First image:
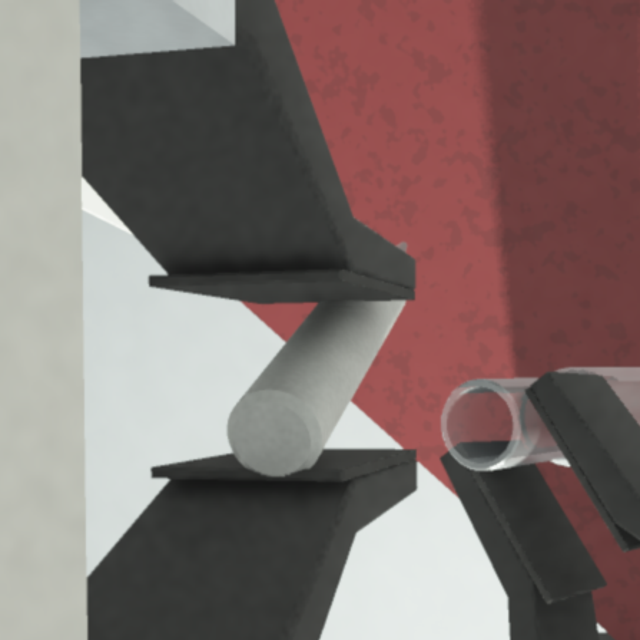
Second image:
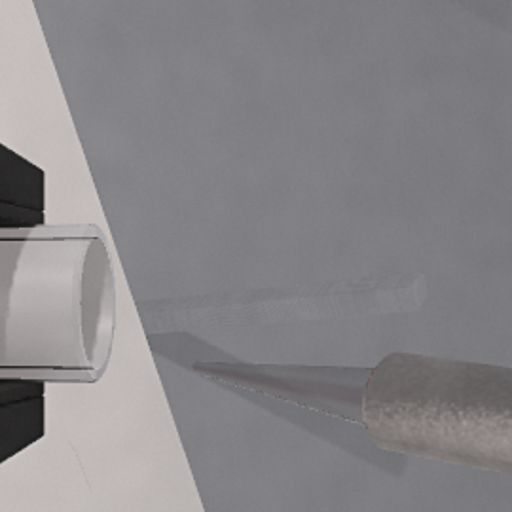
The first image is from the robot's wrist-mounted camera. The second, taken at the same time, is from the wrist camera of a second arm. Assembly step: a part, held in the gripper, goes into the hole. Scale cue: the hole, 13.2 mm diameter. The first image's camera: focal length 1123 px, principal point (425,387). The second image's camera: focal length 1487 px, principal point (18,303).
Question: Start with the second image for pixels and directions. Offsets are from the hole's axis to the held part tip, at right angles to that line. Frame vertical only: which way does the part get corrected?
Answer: Toward the top

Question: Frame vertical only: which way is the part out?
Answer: Toward the bottom

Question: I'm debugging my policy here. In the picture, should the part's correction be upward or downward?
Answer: Upward

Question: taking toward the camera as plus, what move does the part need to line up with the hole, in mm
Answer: +33.2 mm

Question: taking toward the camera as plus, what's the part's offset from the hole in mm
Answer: -33.2 mm

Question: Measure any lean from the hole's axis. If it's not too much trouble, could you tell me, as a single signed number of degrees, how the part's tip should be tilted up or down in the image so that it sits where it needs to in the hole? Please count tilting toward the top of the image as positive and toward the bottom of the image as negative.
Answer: -6°

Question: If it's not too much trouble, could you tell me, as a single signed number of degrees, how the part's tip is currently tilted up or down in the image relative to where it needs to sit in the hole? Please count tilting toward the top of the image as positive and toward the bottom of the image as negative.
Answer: +6°

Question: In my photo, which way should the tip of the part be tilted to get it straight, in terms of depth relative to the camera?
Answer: Toward the camera

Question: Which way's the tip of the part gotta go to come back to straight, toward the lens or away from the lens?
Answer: Toward
